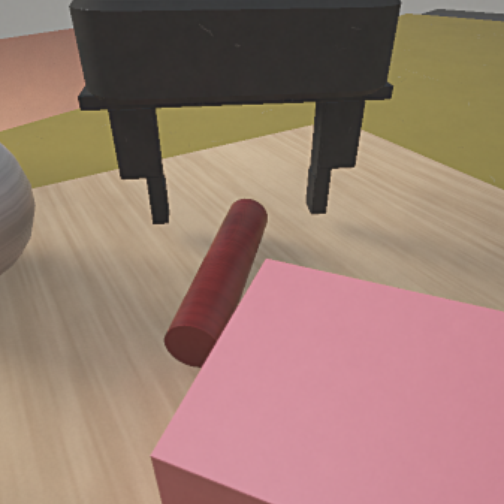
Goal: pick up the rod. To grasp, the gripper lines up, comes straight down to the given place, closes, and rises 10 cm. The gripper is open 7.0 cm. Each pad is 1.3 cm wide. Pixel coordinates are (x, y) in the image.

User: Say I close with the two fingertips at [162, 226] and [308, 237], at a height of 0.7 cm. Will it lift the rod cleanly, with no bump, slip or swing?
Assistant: Yes.
